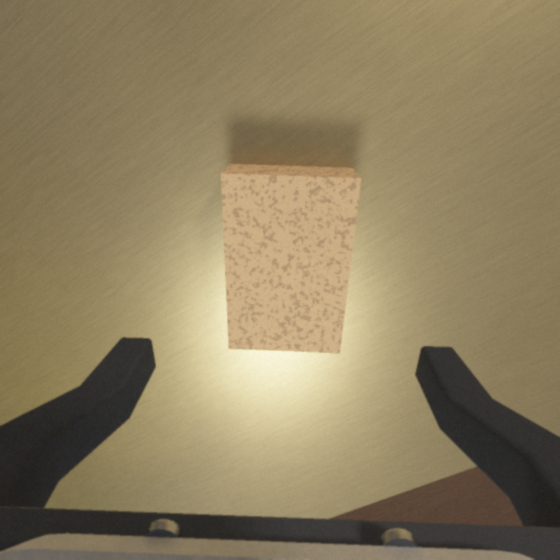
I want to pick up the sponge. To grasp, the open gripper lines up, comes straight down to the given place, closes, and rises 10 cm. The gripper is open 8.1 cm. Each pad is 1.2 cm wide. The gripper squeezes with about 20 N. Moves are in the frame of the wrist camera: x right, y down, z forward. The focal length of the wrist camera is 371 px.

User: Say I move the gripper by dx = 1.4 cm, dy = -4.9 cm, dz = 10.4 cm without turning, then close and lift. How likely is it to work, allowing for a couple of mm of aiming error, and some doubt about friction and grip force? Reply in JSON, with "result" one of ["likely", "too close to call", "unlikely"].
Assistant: {"result": "unlikely"}
